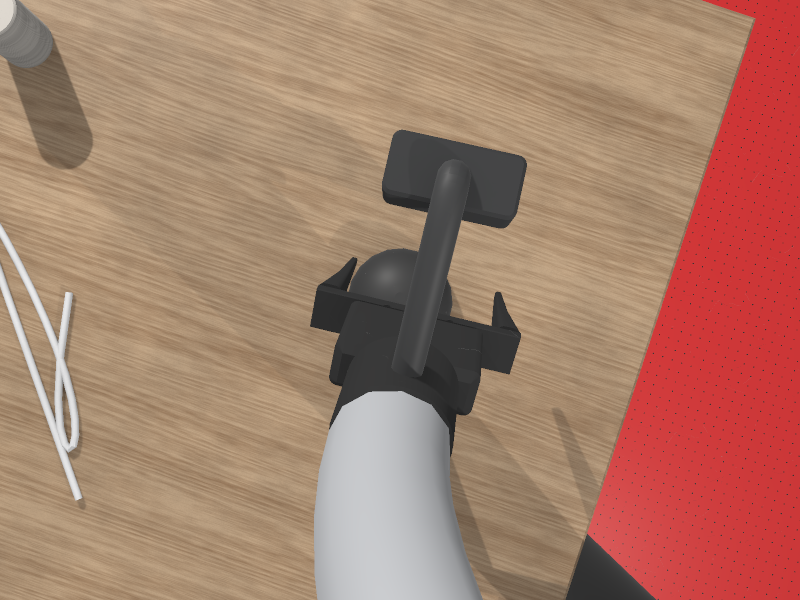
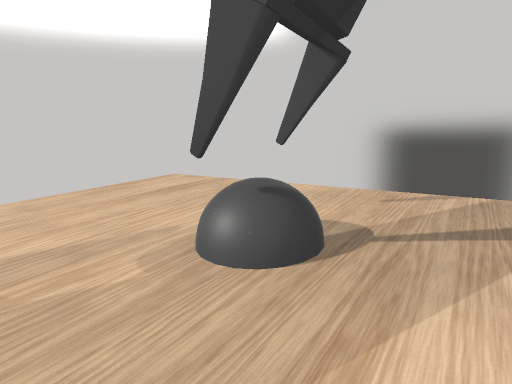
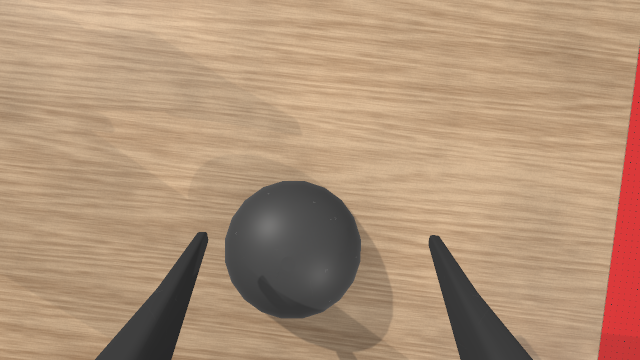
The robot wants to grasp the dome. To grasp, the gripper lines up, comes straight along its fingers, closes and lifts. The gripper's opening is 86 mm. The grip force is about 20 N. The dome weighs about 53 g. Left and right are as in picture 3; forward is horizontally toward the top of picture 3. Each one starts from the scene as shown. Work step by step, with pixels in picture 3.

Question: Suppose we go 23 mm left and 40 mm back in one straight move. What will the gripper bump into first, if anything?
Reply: Path of the gripper's tip: (318, 238) to (258, 339)
Height above the table: 50 mm to 50 mm
Nothing is in the way.
Answer: Nothing

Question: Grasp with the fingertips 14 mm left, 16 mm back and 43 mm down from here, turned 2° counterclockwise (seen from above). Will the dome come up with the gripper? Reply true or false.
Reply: Open fingertips: (204, 256) and (376, 252)
Their height above the table: 7 mm
Way in: clear.
The fingers overlap it by 28 mm from their tips.
Width at the pads: 67 mm
Once gripped, the pads press on it about 15° from head-on.
Weight: about 53 g
Center of mass: (291, 253)
The pads can hold that.
Answer: true
